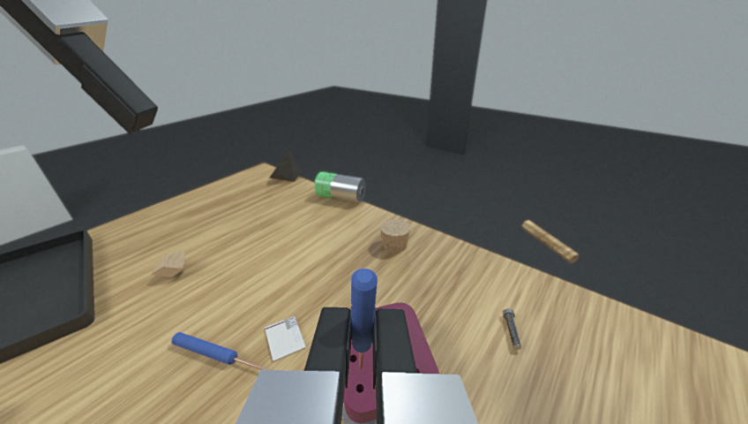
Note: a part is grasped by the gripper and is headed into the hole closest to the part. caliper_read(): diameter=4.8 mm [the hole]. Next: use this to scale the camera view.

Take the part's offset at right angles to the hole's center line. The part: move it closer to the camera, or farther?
Closer
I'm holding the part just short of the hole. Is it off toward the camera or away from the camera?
It's off away from the camera.
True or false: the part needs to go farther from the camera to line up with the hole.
False
